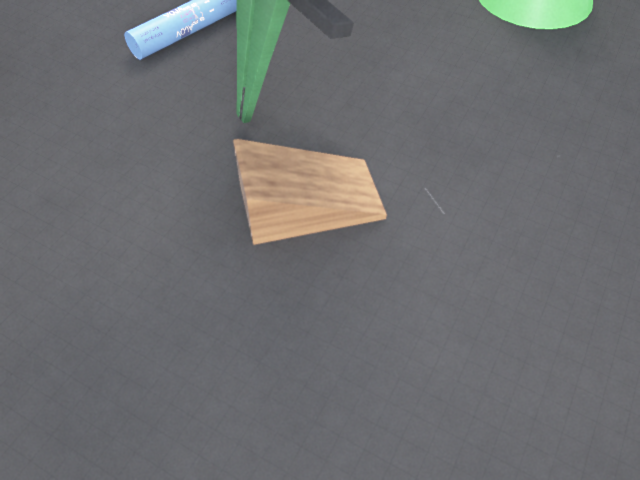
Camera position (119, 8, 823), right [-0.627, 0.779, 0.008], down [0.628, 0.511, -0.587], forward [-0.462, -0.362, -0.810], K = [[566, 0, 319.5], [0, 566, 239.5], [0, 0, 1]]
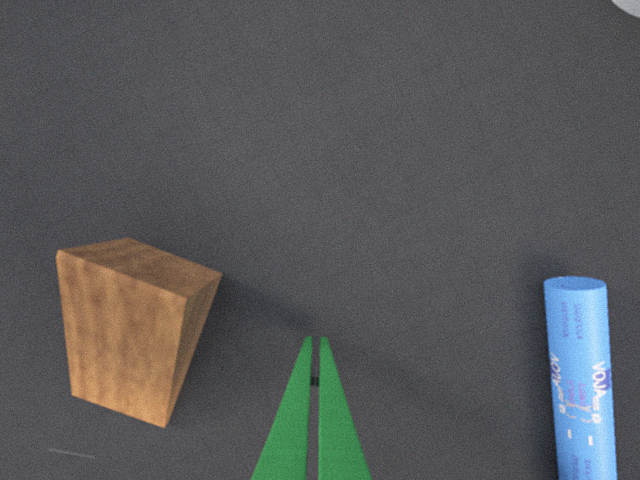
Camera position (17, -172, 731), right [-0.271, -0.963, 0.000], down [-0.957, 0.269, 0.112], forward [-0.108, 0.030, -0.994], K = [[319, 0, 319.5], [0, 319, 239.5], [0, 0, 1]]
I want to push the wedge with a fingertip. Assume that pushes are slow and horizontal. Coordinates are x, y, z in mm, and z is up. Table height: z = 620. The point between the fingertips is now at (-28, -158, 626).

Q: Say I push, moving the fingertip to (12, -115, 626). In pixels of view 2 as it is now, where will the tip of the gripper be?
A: (160, 265)

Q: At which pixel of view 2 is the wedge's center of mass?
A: (139, 323)

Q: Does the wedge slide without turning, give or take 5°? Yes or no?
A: No

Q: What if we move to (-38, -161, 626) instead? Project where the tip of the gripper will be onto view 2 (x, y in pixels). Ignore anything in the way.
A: (332, 365)
